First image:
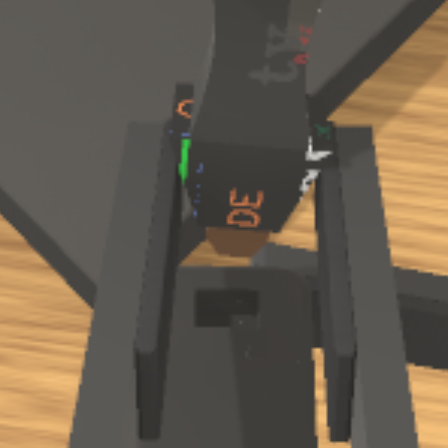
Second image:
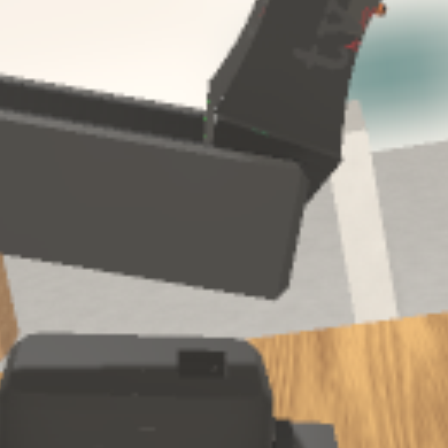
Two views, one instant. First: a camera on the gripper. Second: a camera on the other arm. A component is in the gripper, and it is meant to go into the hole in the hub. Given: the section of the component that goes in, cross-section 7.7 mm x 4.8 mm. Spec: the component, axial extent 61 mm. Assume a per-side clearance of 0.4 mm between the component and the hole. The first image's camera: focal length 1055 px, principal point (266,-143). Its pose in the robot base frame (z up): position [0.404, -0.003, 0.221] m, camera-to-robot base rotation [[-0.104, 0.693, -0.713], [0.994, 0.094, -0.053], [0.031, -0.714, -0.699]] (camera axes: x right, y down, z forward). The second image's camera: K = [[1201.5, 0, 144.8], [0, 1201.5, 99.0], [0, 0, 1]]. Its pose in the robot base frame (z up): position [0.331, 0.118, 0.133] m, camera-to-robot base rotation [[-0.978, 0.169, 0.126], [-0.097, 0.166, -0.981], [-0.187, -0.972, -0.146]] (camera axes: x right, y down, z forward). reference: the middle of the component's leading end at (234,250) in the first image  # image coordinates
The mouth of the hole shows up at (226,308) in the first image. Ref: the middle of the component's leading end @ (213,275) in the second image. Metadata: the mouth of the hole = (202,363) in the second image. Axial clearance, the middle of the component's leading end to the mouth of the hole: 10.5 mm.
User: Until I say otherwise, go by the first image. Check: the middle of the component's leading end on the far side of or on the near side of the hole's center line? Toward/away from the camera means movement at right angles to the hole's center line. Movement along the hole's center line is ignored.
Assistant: Far side
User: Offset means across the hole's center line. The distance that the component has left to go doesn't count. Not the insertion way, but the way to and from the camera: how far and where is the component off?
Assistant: 0.8 mm too far from the camera
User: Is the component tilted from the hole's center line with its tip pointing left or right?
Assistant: Left
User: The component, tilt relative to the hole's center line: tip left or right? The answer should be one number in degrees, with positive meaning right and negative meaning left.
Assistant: -5
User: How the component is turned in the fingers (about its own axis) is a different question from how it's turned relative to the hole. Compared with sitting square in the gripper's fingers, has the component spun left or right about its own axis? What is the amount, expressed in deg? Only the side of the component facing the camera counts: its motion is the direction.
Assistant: Right, 1 degree
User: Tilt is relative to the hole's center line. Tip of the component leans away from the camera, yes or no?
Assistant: No
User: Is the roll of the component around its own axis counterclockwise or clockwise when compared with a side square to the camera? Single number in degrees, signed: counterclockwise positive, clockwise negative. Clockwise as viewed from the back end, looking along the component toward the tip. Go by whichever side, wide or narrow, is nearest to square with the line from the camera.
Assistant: 4
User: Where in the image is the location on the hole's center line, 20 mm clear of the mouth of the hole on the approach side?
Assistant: (226,205)
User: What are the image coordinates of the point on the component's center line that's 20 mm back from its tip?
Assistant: (251,108)
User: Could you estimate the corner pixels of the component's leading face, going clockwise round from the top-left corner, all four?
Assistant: (218,243), (250,245), (250,258), (218,255)
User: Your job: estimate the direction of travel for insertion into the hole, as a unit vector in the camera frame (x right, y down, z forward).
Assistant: [-0.02, 0.85, 0.53]
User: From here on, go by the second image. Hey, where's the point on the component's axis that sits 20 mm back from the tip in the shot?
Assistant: (274,107)
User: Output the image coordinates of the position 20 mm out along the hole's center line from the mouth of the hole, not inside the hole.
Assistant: (208,188)
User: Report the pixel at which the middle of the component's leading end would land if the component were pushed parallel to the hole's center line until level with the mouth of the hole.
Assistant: (210,366)
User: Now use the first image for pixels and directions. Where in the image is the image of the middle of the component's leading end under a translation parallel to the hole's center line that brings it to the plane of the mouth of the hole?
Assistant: (234,302)
